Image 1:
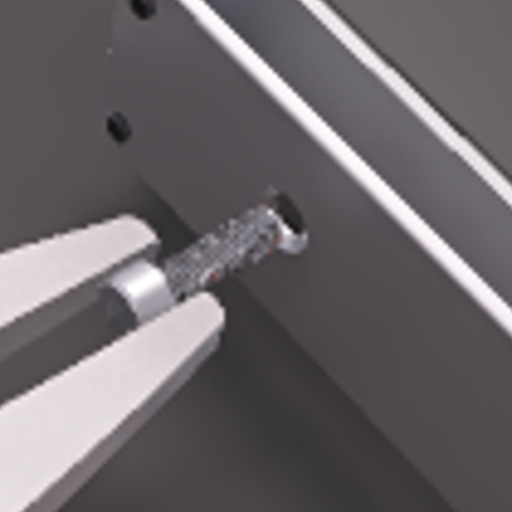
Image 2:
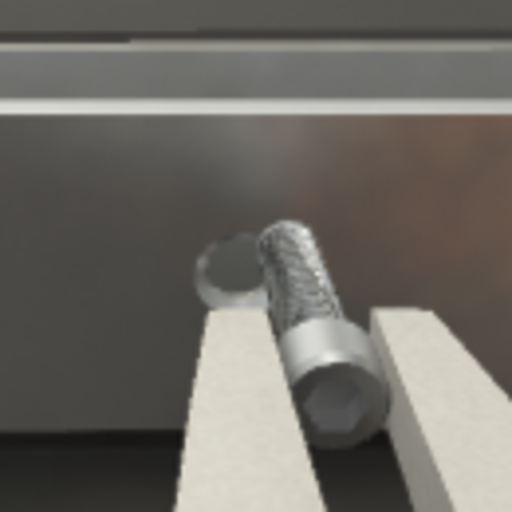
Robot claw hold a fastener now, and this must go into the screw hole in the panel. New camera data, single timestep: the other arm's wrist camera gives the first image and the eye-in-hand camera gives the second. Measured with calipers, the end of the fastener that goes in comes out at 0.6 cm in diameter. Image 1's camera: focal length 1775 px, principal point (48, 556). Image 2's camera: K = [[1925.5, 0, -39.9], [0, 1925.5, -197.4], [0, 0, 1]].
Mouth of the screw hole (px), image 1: (282, 220)
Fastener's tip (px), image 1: (268, 226)
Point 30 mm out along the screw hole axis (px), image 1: (106, 326)
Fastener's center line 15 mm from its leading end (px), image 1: (177, 280)
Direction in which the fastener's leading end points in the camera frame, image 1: [0.79, -0.51, 0.34]
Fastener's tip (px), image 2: (287, 248)
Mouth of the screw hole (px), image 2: (241, 275)
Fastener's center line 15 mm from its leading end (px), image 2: (315, 339)
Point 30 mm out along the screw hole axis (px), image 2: (292, 470)
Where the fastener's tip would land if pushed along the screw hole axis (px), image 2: (275, 210)
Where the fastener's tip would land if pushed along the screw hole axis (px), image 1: (308, 201)
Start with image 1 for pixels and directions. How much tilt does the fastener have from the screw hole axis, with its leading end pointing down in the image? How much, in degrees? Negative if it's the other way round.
0.0
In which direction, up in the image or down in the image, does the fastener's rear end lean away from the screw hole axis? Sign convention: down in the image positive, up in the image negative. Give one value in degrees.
0.0
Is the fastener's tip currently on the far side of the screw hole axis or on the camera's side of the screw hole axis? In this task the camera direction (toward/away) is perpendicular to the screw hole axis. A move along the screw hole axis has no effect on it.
Camera's side
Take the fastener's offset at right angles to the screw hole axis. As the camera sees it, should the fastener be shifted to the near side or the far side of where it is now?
the far side
